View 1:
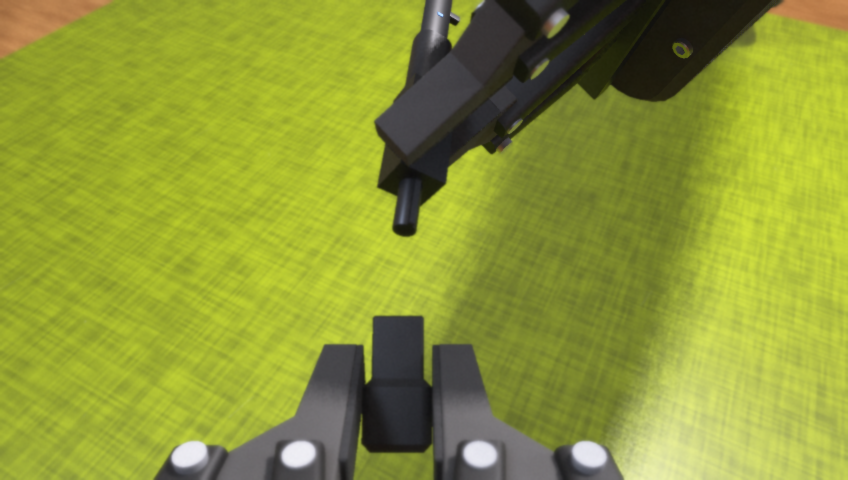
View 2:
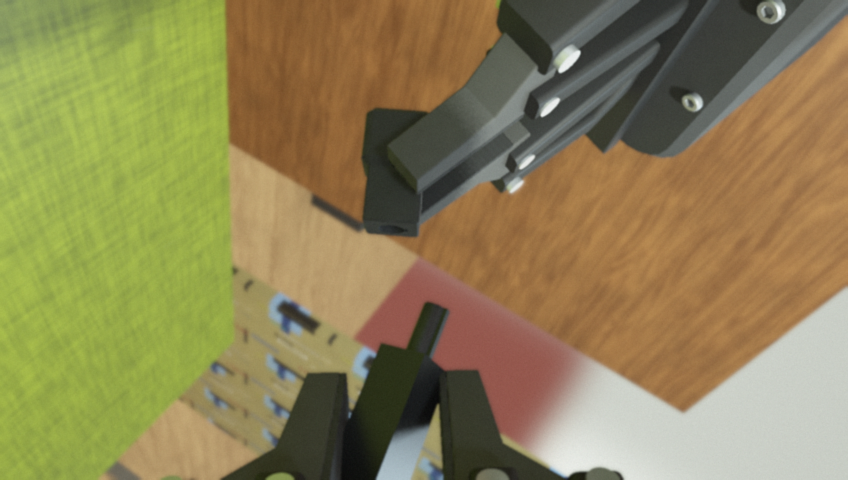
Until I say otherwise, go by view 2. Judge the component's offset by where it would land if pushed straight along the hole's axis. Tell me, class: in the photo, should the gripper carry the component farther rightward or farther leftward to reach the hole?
It should carry it farther leftward.
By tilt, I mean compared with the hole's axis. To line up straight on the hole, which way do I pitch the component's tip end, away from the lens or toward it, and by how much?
Toward the lens, 6°
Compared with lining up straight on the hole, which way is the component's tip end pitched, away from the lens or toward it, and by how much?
Away from the lens, 6°
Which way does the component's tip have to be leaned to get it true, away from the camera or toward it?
Toward
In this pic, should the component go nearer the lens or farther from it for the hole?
Farther
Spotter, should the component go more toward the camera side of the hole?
No
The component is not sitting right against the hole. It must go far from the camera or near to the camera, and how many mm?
Far from the camera, by 1.4 mm.
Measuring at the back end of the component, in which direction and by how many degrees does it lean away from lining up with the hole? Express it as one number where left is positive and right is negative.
+17°
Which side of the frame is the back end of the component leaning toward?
Left
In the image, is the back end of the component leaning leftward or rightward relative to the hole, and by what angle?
Leftward, 17°
